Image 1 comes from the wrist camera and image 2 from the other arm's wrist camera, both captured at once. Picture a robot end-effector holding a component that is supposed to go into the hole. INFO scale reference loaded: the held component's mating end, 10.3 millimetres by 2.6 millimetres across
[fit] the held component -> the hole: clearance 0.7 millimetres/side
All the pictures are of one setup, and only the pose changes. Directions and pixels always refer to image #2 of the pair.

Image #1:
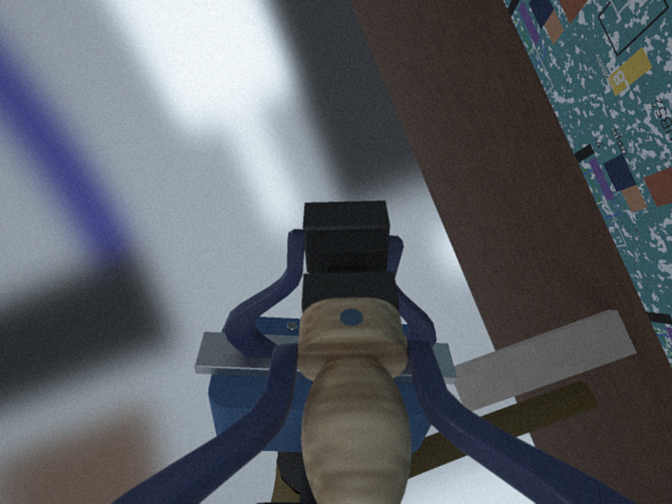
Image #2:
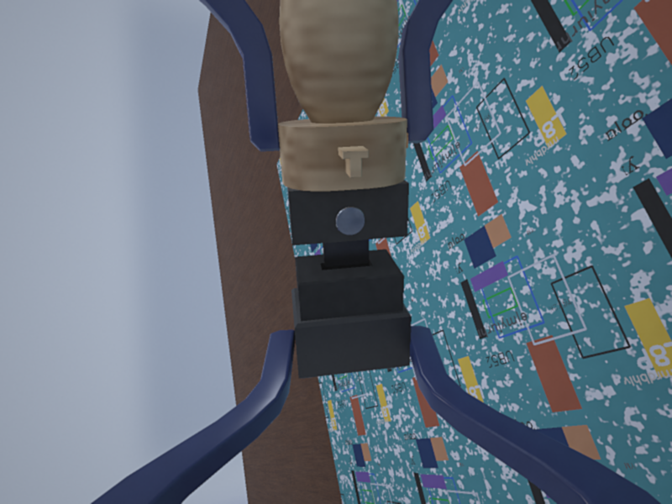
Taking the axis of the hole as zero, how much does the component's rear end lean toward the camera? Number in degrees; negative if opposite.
0

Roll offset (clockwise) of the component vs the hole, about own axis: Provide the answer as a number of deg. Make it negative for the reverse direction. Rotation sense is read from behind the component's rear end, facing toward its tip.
0

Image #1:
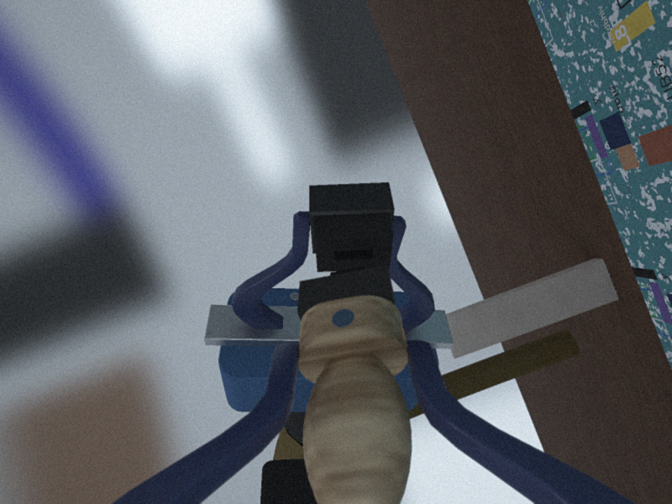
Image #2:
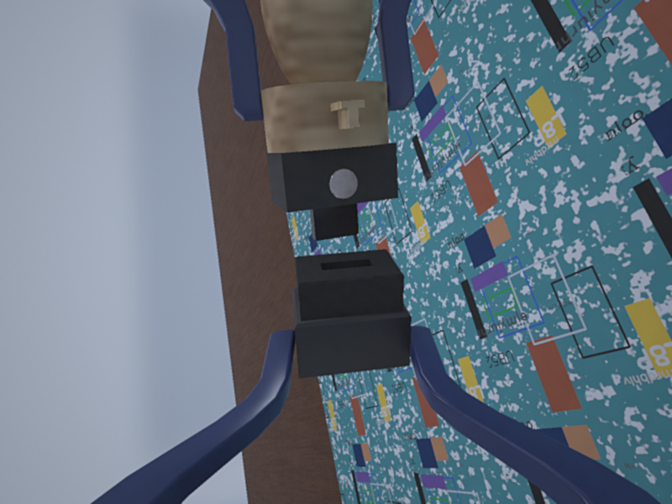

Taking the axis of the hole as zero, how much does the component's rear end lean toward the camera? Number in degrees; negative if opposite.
-6

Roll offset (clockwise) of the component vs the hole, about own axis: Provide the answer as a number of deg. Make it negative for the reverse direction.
-12

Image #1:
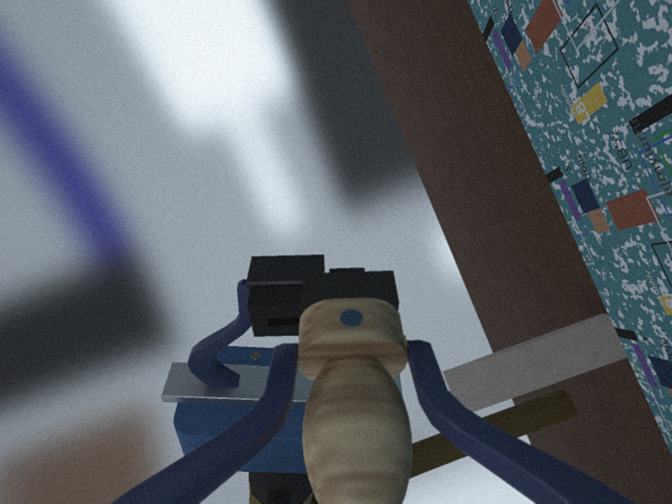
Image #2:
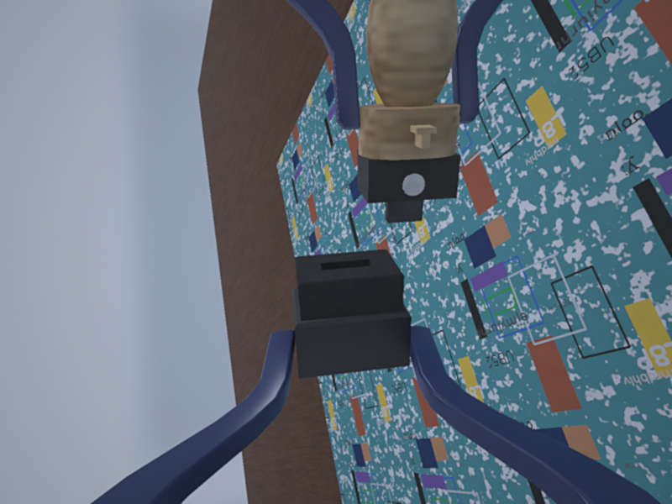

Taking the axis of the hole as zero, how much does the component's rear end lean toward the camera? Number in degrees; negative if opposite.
1

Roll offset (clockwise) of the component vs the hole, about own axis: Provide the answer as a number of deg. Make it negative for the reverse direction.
0

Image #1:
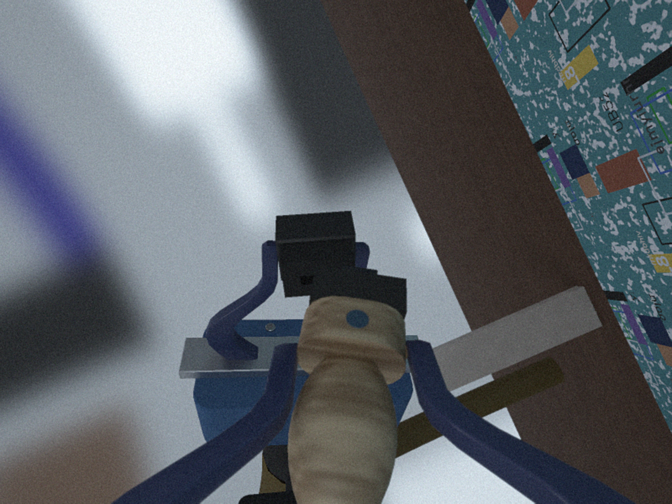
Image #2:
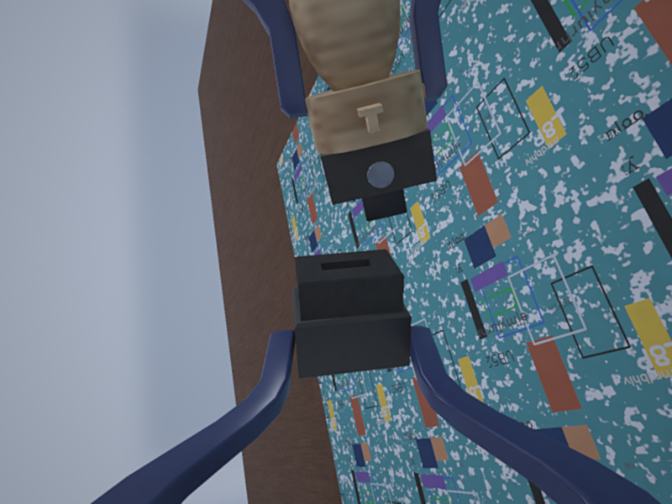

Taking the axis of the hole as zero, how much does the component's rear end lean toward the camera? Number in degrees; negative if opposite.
3

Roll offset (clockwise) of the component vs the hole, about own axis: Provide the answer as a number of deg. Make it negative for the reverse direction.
7

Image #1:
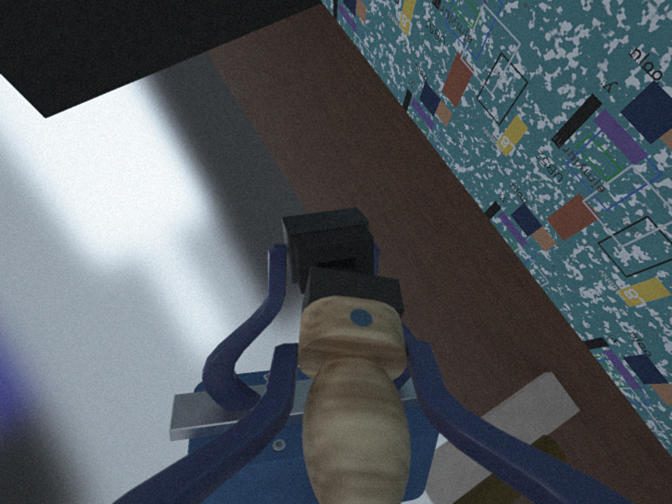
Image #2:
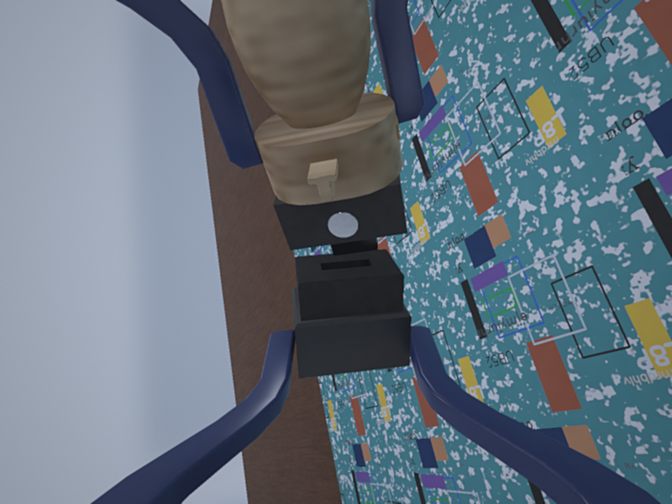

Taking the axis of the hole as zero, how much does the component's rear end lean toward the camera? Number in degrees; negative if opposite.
17

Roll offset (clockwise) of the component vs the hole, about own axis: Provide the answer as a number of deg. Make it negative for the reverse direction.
13

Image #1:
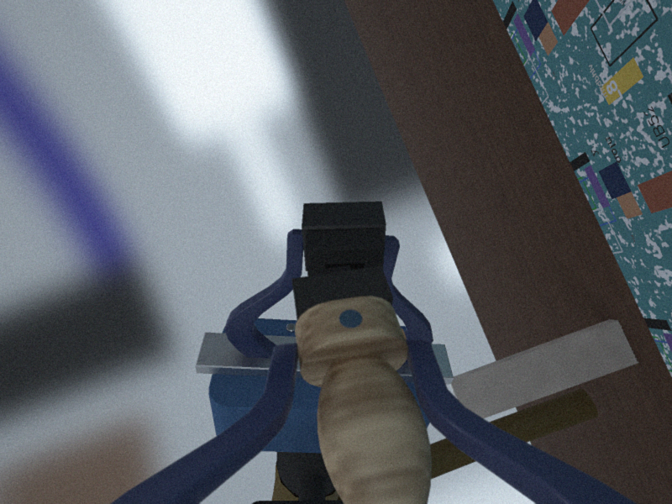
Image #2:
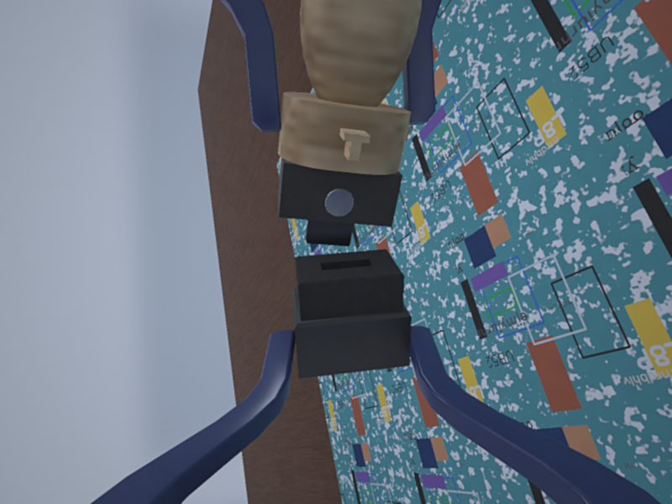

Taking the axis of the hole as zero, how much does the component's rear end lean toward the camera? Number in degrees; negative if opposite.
3

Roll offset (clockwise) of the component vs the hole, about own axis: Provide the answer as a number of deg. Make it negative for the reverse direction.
0
